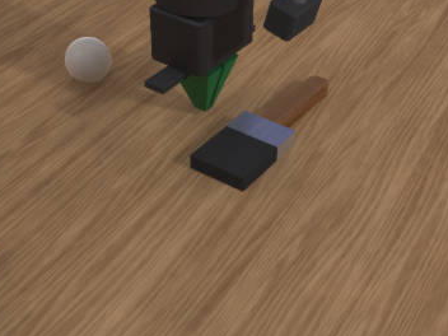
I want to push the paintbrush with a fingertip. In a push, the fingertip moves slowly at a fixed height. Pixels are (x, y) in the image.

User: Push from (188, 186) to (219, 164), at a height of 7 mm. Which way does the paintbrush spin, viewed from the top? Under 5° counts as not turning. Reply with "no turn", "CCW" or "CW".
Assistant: no turn
